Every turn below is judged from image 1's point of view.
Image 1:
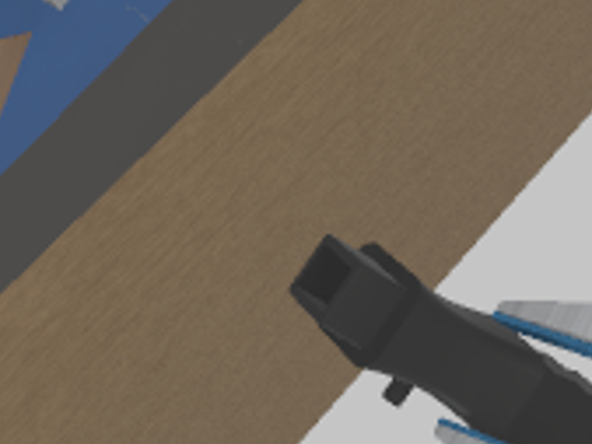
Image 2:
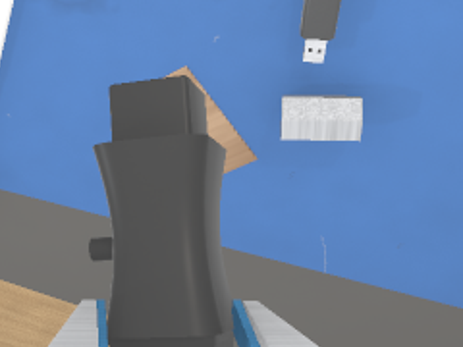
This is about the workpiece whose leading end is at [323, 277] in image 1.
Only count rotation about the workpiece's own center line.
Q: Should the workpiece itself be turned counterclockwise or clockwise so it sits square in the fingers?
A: Counterclockwise
